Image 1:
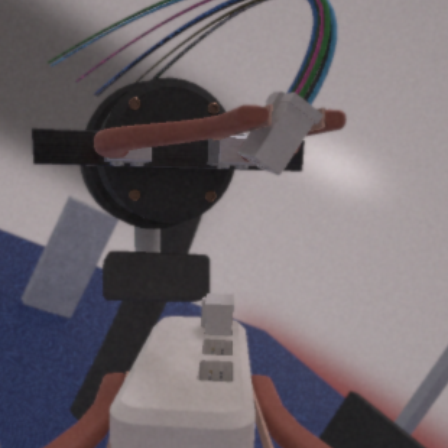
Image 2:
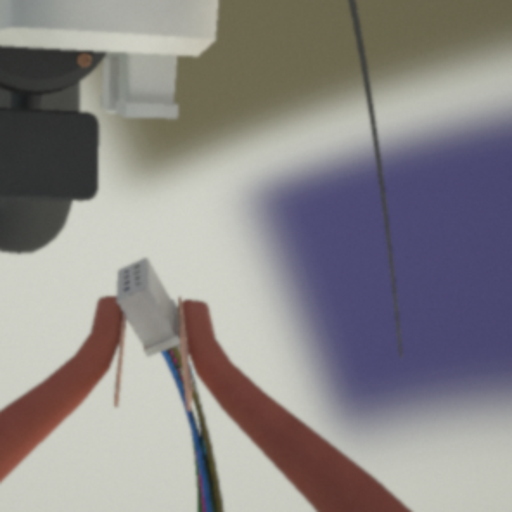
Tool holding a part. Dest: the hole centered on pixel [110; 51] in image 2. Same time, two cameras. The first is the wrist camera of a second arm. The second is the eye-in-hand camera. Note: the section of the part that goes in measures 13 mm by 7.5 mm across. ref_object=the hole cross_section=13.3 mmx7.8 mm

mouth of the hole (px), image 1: (217, 347)
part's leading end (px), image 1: (257, 163)
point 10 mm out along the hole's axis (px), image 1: (219, 309)
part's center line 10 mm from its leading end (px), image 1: (282, 124)
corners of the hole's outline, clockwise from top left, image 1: (203, 338), (232, 340), (232, 355), (201, 354)
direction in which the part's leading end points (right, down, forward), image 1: [-0.52, 0.82, 0.24]
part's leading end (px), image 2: (132, 277)
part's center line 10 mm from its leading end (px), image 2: (153, 313)
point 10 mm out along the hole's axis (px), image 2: (108, 107)
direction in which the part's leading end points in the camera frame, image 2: [-0.45, -0.81, -0.38]
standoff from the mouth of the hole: 45.6 mm
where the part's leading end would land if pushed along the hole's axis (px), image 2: (142, 52)
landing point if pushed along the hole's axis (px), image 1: (247, 353)

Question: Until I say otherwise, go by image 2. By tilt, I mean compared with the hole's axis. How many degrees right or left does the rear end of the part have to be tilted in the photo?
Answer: 30° left.

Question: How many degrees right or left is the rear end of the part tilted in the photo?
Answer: 30° right.

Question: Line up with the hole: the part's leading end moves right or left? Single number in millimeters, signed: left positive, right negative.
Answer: 5.9

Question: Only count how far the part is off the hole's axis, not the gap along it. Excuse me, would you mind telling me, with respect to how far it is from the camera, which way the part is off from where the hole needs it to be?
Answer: Too far from the camera

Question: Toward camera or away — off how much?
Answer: 6.4 mm away from the camera.

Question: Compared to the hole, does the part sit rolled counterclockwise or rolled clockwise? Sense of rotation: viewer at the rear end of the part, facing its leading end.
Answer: counterclockwise

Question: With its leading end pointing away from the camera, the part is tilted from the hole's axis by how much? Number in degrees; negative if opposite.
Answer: -8

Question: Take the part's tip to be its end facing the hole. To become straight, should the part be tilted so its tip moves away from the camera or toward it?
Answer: It should be tilted so its tip moves away from the camera.
